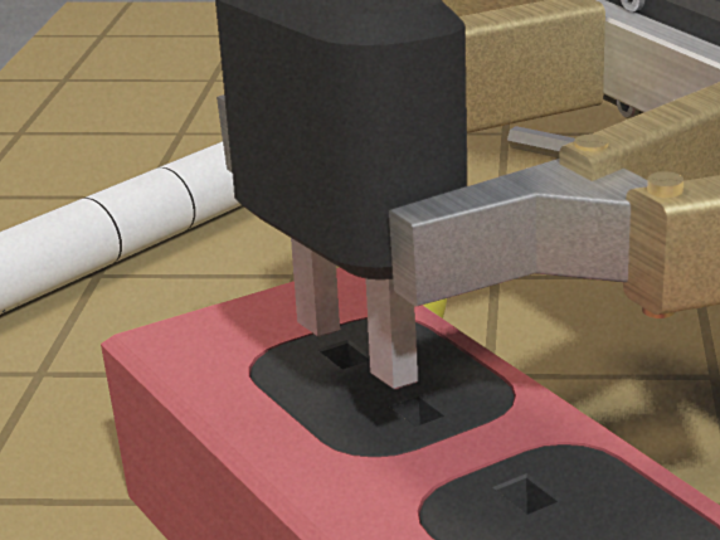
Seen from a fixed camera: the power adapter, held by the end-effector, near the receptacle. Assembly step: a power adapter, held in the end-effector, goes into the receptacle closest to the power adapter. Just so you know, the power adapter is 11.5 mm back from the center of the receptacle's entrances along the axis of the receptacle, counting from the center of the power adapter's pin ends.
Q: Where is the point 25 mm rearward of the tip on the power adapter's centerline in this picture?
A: (345, 191)

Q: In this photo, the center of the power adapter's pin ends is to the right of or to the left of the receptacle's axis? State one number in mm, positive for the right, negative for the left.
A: -4

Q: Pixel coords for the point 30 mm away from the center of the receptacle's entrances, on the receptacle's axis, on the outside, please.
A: (368, 205)

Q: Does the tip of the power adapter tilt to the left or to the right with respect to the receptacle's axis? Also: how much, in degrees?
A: 1 degree left

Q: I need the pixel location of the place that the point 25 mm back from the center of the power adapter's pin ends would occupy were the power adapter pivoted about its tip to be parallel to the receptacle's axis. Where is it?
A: (343, 195)

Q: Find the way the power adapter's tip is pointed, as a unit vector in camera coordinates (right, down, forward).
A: [0.00, 0.87, 0.50]

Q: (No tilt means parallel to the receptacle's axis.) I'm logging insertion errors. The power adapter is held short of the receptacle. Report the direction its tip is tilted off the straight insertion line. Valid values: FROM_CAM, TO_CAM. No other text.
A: TO_CAM

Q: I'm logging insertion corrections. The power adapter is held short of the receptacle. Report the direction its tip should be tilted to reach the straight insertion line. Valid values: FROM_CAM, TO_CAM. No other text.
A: FROM_CAM

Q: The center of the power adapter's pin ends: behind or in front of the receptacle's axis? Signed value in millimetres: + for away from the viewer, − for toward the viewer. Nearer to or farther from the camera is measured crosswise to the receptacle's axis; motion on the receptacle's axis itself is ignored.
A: -12

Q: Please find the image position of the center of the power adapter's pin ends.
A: (355, 353)

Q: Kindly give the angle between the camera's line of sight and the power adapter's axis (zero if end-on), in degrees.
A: 65

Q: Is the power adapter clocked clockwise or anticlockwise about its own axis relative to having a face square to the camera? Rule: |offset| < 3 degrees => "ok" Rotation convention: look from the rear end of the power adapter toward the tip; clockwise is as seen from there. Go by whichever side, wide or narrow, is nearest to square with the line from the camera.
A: Anticlockwise

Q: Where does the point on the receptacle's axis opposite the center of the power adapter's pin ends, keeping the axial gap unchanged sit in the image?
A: (375, 316)

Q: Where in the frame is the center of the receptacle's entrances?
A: (380, 380)
